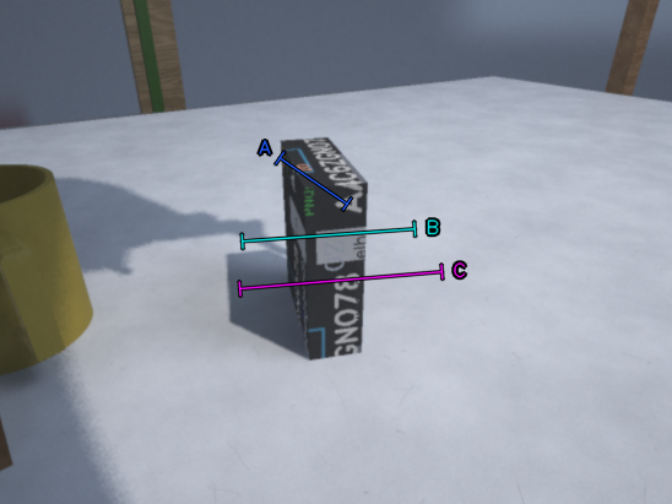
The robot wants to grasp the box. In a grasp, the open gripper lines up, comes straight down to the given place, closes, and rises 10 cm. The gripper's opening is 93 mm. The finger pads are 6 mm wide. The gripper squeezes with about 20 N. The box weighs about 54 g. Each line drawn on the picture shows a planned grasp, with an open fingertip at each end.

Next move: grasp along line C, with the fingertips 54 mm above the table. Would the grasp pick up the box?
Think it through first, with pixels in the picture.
Open fingertips: [239, 288] and [441, 271]
Way in: clear.
Between the pads: nothing. They close 6 mm to the side of it.
Answer: No
